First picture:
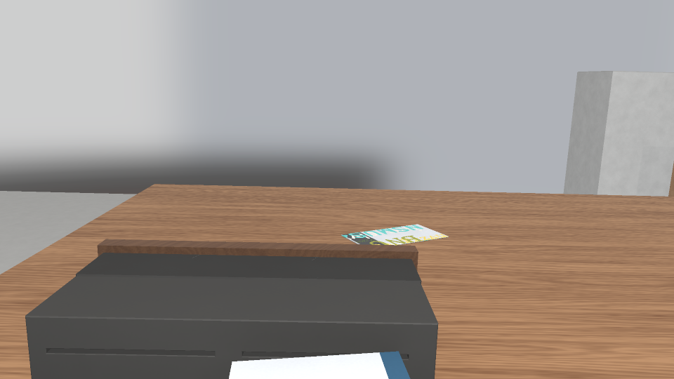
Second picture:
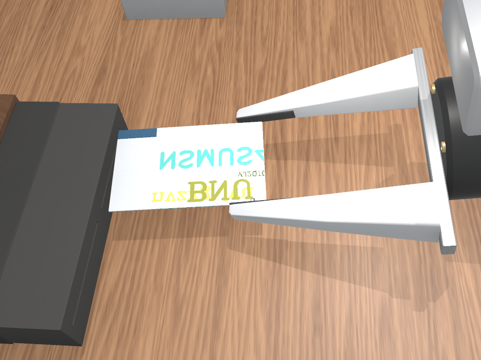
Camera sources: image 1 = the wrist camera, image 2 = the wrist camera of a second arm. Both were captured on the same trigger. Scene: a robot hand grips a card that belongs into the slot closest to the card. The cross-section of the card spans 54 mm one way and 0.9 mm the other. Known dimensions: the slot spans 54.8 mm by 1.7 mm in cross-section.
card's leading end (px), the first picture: (316, 357)
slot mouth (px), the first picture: (325, 355)
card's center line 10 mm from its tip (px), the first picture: (318, 373)
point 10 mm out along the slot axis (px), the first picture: (325, 372)
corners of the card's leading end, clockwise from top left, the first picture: (236, 361), (394, 351), (394, 353), (236, 363)
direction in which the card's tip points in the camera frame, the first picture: [-0.09, -0.19, 0.98]
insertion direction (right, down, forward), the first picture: [-0.01, -0.20, 0.98]
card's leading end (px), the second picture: (113, 169)
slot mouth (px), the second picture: (111, 165)
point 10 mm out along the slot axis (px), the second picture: (128, 166)
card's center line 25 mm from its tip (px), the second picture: (157, 166)
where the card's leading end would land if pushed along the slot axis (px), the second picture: (109, 169)
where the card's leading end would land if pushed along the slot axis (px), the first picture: (316, 353)

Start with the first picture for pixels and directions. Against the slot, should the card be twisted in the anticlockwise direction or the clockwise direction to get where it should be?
clockwise

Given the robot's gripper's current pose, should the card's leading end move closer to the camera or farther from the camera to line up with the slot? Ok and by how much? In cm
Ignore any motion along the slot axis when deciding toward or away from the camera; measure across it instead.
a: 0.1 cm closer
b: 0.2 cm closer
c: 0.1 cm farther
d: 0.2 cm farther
c

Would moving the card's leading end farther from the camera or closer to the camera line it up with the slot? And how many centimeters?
0.1 cm farther

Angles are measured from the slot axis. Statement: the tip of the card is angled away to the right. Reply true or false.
false

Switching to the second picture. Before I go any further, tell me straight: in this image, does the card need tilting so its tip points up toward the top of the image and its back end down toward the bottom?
Yes

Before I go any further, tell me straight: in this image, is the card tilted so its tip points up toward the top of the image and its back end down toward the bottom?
No
